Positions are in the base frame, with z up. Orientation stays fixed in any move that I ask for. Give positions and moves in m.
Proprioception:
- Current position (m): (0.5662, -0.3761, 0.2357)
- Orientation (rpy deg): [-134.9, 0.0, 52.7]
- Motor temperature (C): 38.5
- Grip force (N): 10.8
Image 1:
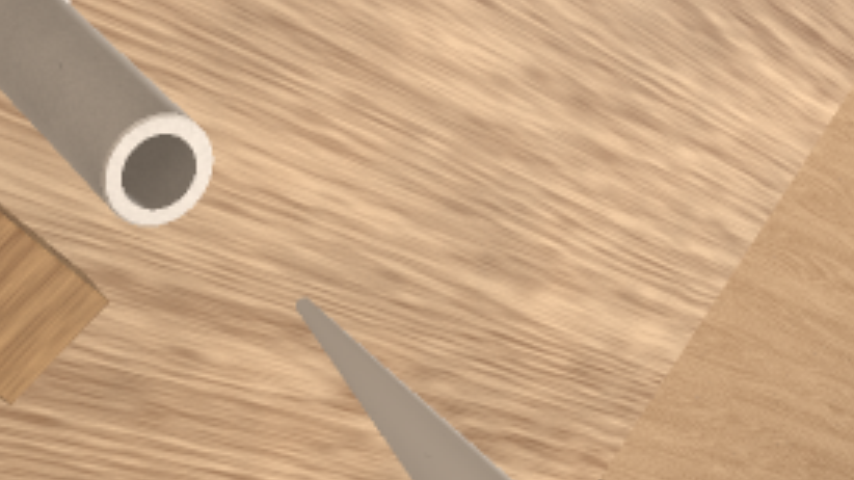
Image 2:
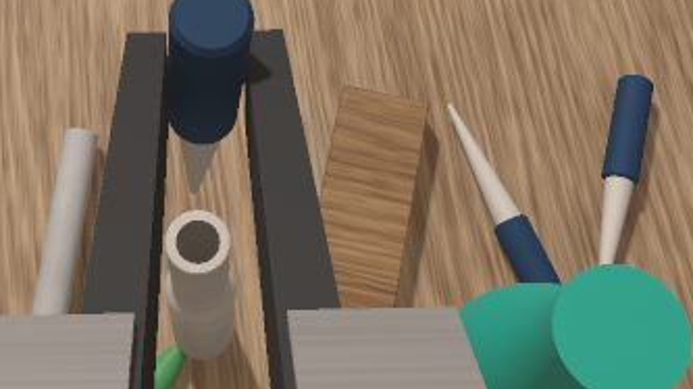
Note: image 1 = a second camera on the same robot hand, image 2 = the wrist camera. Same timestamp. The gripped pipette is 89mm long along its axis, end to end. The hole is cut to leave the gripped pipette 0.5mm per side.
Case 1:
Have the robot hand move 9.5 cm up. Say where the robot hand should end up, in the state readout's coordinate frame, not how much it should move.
(0.5662, -0.3761, 0.3307)
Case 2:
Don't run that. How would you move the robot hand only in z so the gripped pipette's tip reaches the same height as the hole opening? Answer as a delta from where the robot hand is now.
(0.0000, 0.0000, -0.0348)
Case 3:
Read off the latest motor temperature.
38.5 C
